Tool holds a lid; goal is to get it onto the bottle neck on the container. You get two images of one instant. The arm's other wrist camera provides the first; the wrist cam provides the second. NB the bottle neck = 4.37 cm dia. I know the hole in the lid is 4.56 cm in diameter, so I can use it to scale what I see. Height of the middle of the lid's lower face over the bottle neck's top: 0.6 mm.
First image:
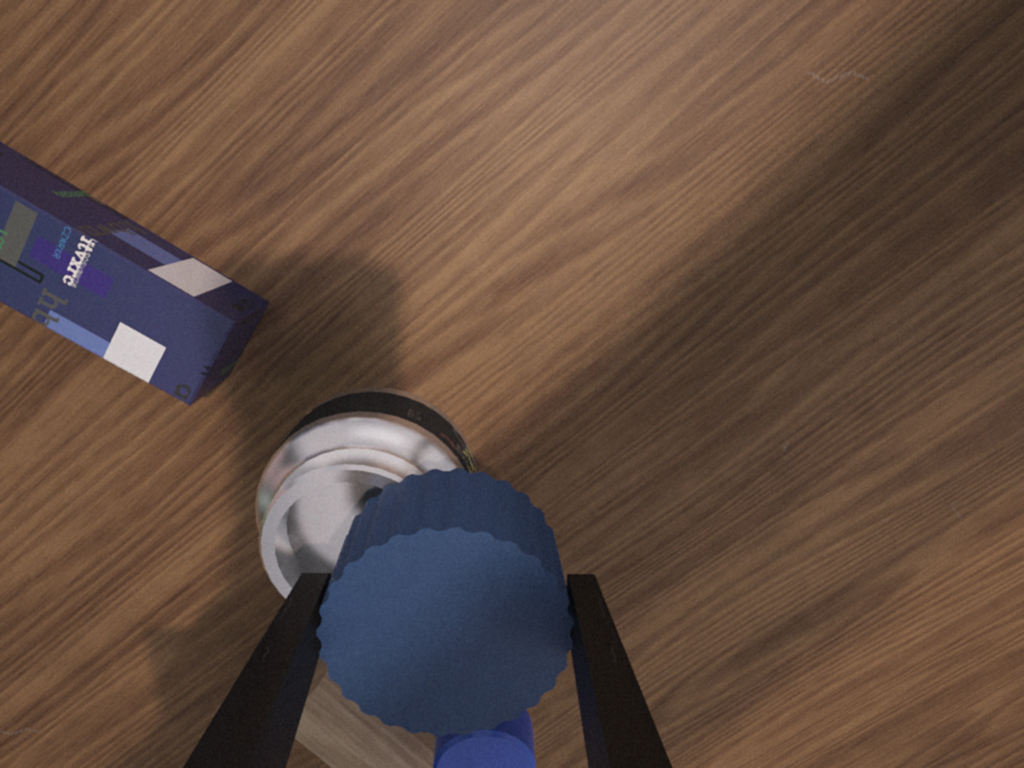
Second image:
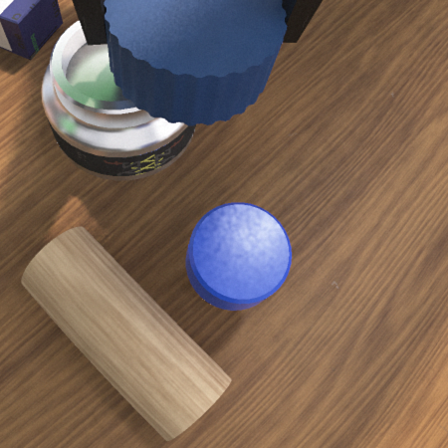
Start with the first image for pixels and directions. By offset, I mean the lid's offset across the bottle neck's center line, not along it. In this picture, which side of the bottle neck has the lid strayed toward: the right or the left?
It has strayed toward the right.

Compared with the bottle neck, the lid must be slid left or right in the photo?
Left

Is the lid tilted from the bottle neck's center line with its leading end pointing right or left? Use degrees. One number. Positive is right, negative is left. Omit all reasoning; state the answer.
-1
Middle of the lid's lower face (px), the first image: [451, 565]
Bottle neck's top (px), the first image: [353, 552]
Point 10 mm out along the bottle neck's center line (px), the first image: [344, 579]
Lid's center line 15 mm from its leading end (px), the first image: [448, 608]
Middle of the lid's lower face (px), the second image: [189, 58]
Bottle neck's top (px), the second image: [117, 54]
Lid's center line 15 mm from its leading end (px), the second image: [194, 26]
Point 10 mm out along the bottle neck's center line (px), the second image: [115, 34]
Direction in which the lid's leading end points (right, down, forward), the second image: [-0.02, 0.28, 0.96]
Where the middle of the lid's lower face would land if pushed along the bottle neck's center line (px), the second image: [189, 59]
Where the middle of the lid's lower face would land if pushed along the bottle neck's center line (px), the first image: [451, 563]

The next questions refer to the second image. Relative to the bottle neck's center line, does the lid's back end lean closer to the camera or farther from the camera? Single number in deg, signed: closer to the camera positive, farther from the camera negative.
0
